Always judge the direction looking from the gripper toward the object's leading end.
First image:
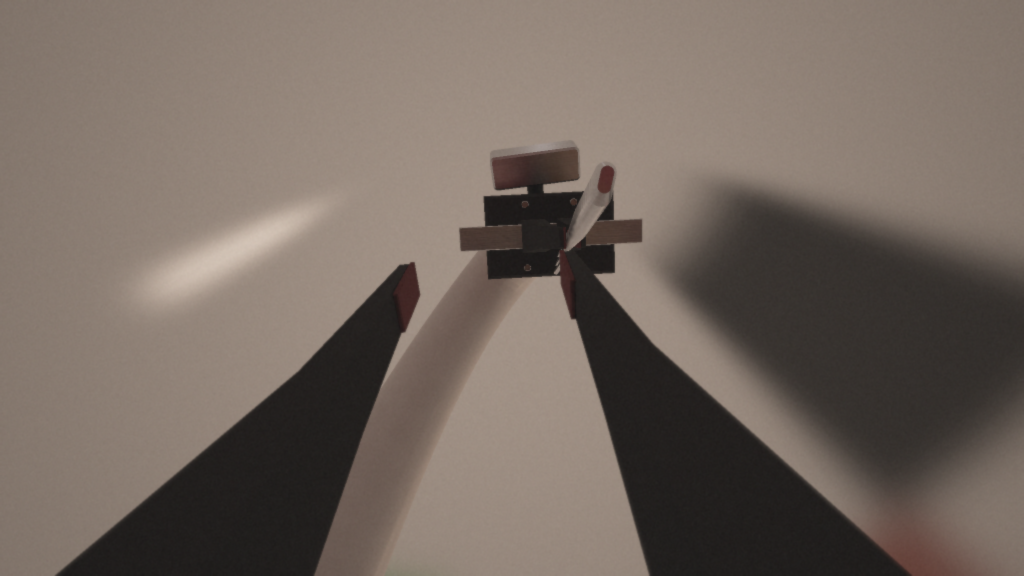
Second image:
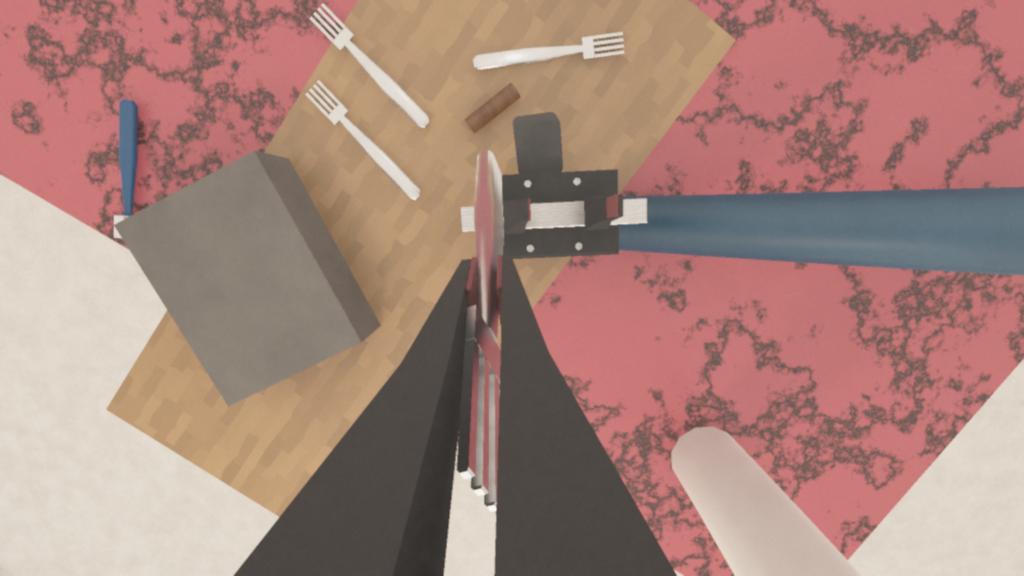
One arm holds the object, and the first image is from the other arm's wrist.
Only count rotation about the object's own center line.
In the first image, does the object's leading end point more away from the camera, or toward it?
Toward
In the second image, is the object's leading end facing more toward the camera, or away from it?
Away
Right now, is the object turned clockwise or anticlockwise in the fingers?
Anticlockwise
